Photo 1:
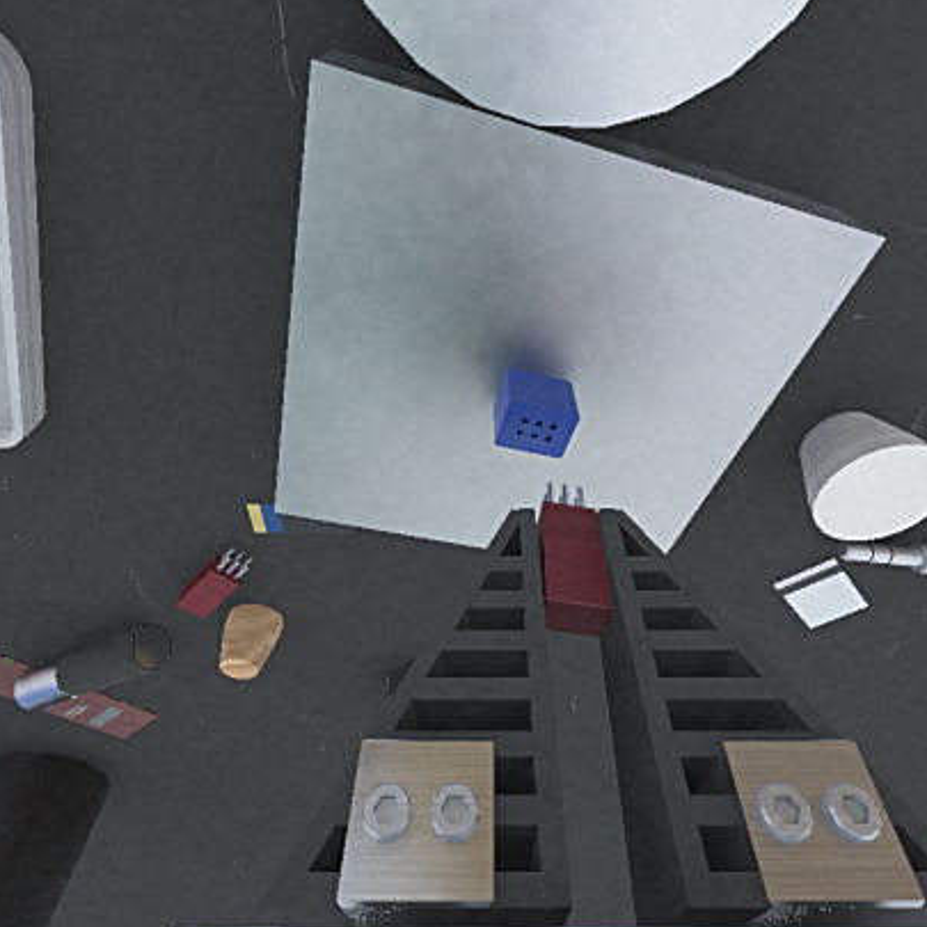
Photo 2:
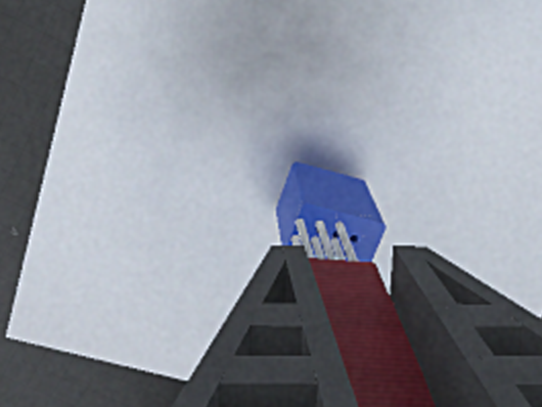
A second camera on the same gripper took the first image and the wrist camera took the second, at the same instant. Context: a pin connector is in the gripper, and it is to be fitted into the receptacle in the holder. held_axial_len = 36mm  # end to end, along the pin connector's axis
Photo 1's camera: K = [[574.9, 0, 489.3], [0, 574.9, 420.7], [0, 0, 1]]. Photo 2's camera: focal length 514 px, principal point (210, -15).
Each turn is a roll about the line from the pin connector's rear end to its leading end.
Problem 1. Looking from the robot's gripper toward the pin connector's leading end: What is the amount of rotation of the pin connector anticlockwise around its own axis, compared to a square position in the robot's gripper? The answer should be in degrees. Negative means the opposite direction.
-9
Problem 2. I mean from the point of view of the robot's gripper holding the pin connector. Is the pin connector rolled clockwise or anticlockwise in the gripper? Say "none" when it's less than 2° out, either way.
Clockwise
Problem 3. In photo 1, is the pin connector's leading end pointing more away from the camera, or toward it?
Away
